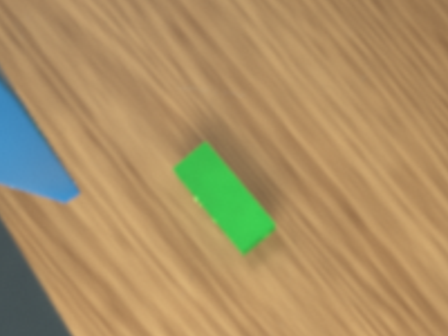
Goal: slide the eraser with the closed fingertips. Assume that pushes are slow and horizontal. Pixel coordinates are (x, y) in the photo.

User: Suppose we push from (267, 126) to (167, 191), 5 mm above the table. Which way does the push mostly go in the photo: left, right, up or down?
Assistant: left

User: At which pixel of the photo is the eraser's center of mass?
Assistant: (225, 199)

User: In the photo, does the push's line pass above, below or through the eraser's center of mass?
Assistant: Above it

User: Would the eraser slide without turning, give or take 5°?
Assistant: No.
